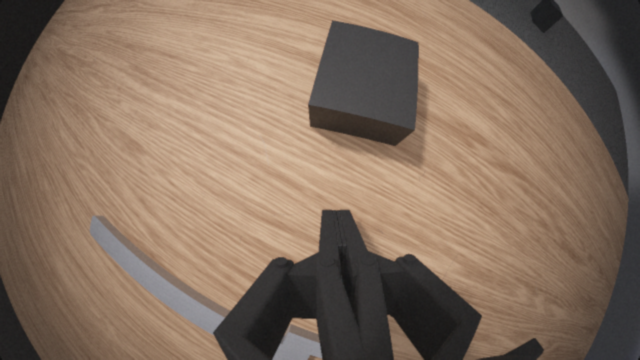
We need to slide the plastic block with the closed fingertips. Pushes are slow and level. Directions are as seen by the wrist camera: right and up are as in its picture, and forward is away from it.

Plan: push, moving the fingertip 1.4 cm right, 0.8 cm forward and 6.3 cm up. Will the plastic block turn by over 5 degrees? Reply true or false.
false
